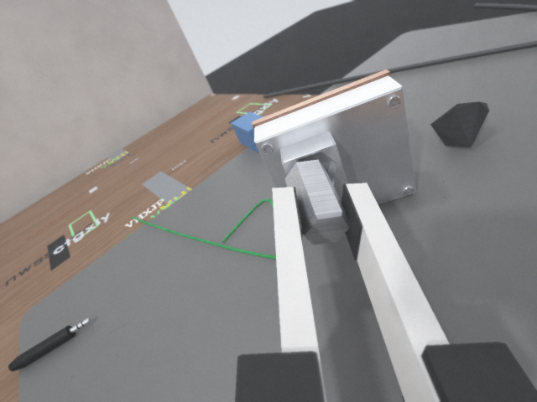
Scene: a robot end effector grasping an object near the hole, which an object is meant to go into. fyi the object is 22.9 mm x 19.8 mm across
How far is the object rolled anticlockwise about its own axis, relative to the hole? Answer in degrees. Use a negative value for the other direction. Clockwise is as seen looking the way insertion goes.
-19

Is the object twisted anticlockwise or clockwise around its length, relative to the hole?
Clockwise

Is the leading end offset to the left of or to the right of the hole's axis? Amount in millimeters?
5.0 mm left

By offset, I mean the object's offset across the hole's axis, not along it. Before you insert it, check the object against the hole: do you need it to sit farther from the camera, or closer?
Farther

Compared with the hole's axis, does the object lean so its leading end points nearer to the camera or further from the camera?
Nearer

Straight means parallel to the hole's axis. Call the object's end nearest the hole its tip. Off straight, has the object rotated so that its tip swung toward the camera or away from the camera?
Toward the camera

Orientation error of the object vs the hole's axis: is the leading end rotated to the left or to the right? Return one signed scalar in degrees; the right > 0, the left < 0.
-5

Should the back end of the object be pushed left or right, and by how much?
Left, 5°

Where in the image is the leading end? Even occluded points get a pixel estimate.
x=305, y=174

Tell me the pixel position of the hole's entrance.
x=315, y=173

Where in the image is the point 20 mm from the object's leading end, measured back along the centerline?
x=315, y=200

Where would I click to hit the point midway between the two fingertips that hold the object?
x=318, y=201

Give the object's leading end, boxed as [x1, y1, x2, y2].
[288, 160, 323, 187]

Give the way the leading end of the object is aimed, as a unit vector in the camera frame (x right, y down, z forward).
[-0.16, -0.69, 0.71]

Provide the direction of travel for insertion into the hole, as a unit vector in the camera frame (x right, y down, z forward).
[-0.02, -0.58, 0.81]

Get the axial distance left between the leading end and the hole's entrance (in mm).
2.1

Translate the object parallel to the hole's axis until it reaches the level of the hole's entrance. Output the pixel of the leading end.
x=305, y=172

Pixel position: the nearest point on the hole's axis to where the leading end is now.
x=315, y=175
